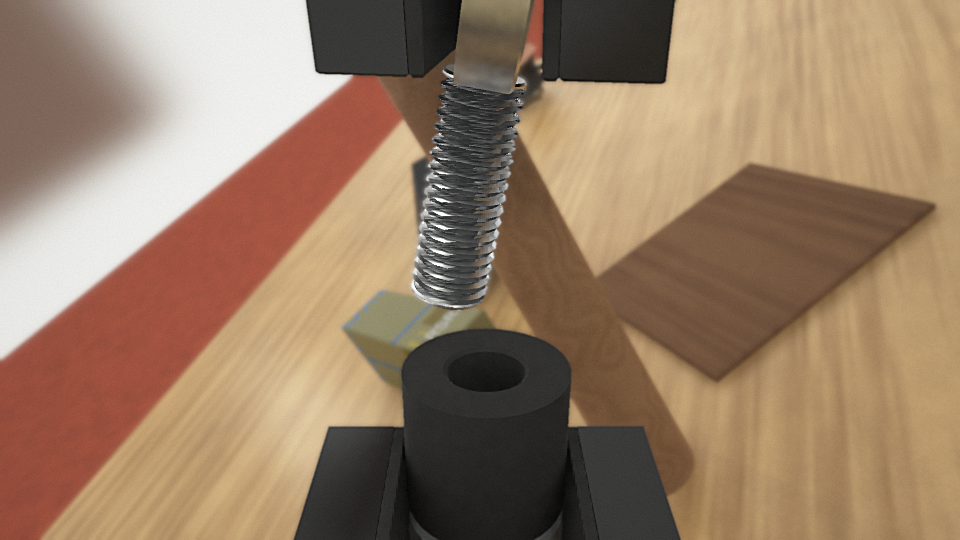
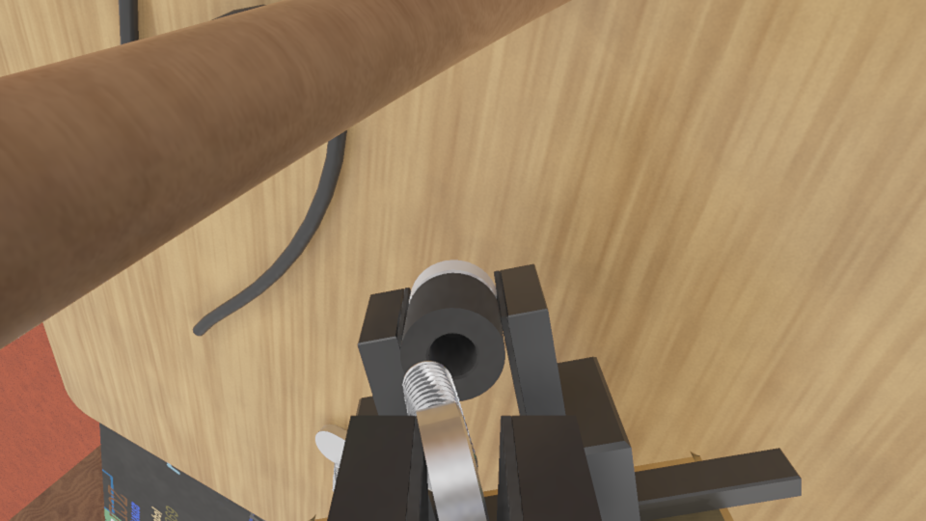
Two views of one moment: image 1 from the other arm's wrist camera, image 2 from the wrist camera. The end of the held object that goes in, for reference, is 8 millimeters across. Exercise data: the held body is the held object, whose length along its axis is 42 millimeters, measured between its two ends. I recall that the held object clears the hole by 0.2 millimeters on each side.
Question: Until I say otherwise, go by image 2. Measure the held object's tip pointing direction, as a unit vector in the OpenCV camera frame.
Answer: [-0.18, -0.34, 0.92]

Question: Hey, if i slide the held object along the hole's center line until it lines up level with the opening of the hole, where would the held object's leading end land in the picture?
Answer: (429, 356)

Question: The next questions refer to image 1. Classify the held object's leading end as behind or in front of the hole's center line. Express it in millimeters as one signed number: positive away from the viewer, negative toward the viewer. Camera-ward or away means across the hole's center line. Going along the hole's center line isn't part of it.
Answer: 0.9

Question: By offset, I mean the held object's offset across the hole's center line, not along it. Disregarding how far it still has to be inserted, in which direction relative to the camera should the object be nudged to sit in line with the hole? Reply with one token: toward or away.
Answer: toward

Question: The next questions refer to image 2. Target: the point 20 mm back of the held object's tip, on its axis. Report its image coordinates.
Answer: (446, 459)

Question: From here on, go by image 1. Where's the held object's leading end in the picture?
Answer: (448, 292)

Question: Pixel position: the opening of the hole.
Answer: (486, 368)

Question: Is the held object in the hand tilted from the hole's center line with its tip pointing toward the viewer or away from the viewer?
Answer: Away

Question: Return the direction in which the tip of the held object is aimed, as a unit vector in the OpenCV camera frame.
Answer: [-0.17, 0.89, 0.42]

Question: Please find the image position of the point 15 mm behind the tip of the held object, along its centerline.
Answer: (472, 152)

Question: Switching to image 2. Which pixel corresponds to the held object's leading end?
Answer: (426, 381)

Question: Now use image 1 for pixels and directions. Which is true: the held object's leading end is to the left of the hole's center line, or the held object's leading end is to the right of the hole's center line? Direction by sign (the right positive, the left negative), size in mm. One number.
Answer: -4.0

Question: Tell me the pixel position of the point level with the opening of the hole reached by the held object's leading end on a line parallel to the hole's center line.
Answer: (449, 364)

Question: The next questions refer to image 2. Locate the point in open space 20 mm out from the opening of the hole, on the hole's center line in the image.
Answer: (451, 422)

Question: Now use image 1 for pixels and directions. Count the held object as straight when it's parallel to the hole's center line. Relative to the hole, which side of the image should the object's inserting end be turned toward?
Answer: Right

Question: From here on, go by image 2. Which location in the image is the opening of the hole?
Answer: (452, 356)
